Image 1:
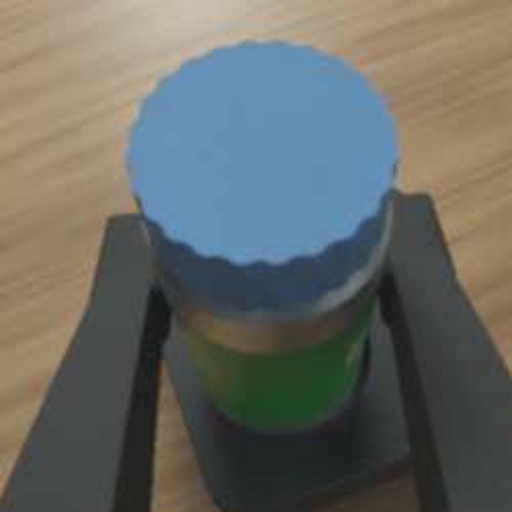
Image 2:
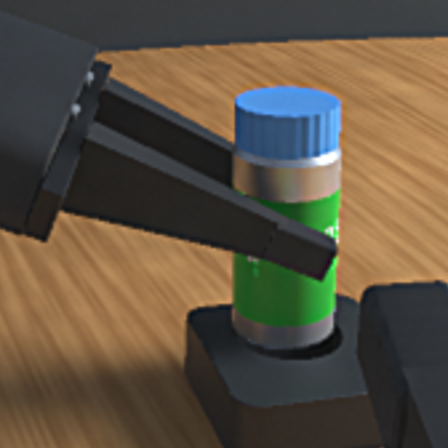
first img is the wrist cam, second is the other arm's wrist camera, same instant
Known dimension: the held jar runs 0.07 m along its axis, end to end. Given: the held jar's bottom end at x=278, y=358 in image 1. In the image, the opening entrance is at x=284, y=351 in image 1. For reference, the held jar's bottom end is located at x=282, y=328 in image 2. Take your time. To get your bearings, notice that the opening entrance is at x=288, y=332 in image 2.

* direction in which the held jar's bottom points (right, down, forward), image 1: [0.06, 0.46, 0.88]
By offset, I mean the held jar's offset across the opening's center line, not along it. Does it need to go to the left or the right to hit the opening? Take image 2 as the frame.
right
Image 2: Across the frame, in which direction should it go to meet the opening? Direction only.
right
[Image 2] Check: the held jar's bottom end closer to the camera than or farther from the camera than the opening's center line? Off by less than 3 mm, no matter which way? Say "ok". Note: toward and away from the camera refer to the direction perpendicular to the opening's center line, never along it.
ok
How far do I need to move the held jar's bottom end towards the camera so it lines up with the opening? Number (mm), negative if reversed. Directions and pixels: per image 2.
1.0
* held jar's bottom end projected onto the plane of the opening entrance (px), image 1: x=279, y=360
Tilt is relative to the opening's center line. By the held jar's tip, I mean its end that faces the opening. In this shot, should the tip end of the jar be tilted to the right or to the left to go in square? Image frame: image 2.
It should be tilted to the left.
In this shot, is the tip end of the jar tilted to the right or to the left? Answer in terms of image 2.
It's tilted to the right.
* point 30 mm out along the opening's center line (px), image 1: x=278, y=279
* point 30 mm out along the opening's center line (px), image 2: x=296, y=240
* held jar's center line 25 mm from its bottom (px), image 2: x=284, y=252
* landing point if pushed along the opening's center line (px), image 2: x=282, y=330
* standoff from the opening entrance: 0.8 mm
